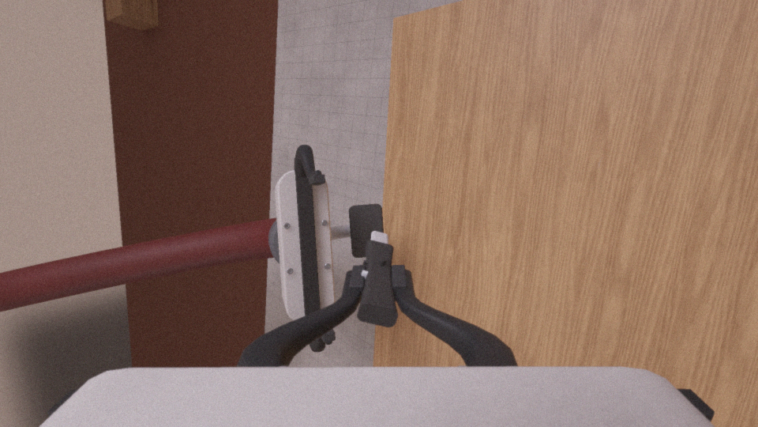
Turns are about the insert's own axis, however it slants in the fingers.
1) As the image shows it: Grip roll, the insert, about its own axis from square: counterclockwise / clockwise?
Clockwise

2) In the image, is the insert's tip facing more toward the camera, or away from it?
Away

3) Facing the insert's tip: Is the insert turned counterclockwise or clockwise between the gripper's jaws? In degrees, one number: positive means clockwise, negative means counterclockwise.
-16.5
